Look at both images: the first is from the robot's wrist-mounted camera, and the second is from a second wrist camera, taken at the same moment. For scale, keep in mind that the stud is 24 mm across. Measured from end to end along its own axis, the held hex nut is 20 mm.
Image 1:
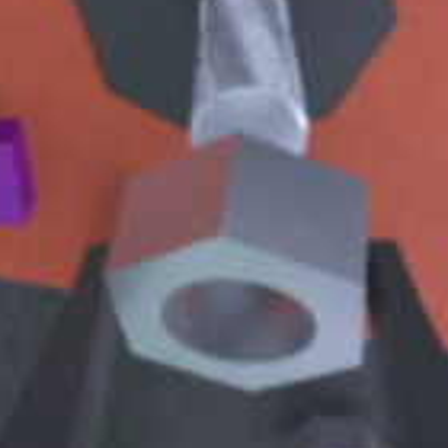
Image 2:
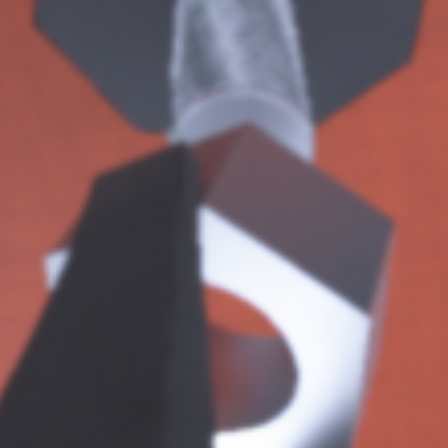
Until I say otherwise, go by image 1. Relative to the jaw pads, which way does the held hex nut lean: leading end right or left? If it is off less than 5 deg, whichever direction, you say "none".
Right
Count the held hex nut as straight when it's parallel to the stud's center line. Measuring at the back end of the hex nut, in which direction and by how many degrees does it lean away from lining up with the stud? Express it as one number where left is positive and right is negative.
+8°
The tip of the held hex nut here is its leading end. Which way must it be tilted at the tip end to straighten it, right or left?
left
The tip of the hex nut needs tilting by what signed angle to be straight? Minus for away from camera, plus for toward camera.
-15°
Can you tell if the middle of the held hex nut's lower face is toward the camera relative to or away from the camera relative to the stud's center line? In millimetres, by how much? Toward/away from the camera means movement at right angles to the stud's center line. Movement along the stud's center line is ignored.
Toward, 0.1 mm
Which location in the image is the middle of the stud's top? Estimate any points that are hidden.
[249, 138]
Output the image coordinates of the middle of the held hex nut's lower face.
[252, 222]
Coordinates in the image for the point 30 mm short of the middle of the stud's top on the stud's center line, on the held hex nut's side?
[252, 227]
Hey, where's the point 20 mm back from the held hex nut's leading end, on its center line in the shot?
[238, 322]
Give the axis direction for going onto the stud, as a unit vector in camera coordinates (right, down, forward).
[0.04, -0.52, 0.85]
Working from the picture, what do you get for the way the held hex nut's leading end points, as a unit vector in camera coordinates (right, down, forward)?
[0.16, -0.72, 0.67]
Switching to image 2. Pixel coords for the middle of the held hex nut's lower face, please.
[247, 264]
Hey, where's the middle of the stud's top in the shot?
[241, 156]
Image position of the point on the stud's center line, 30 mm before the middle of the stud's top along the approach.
[246, 270]
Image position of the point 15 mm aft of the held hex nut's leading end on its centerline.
[214, 333]
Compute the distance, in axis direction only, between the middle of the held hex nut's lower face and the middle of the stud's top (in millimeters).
28.7 mm
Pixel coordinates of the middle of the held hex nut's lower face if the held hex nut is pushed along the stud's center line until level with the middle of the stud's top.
[242, 156]
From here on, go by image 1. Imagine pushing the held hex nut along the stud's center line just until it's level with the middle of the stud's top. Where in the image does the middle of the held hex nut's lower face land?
[249, 138]
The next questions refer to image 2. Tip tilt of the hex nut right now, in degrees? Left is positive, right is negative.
-17°
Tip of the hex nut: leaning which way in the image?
Right
